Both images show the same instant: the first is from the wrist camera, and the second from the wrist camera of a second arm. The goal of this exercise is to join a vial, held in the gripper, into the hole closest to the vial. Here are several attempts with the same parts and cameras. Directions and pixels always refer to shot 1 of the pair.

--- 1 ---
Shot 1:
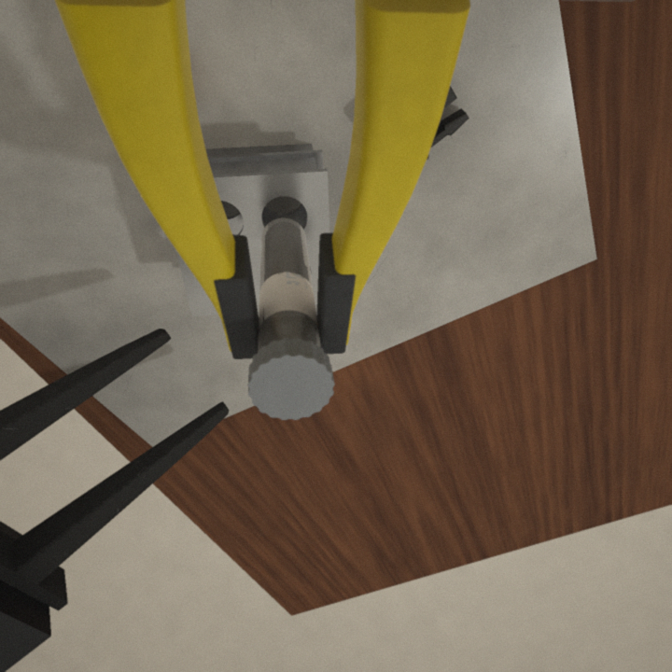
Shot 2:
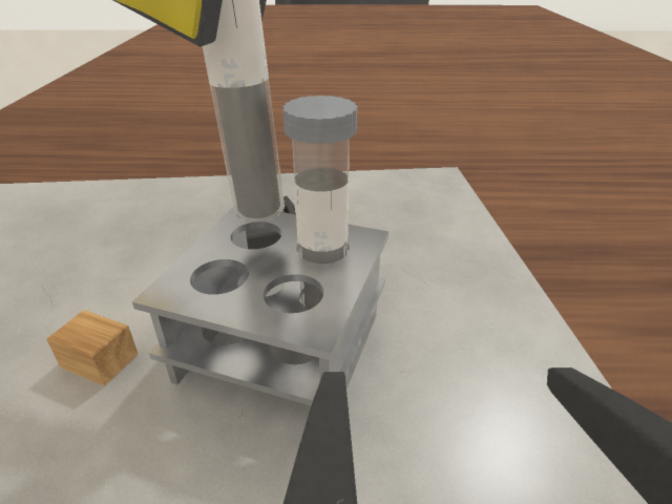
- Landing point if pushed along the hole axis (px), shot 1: (283, 225)

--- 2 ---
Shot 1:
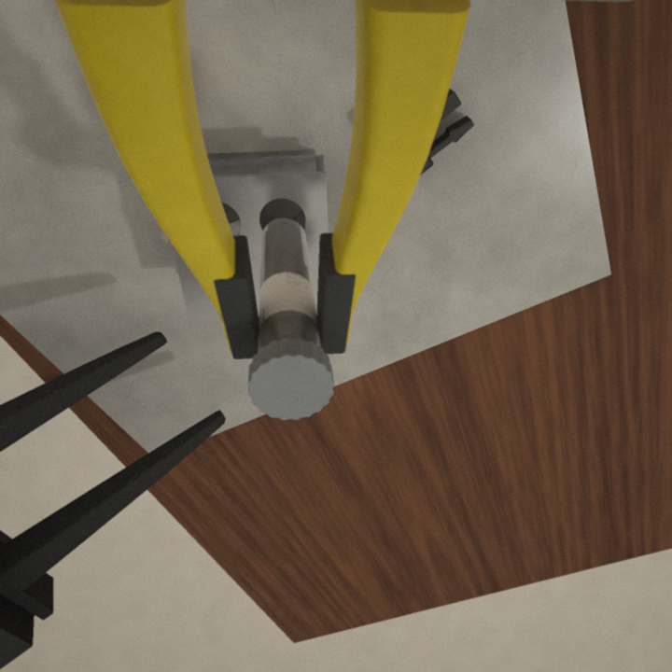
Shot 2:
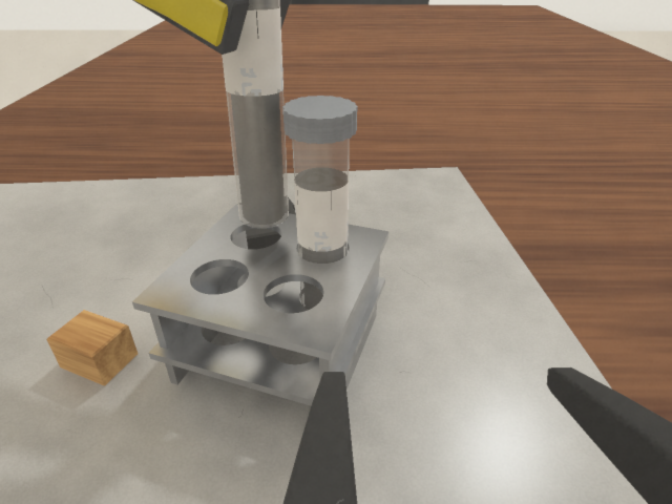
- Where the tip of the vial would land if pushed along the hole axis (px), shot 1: (284, 229)
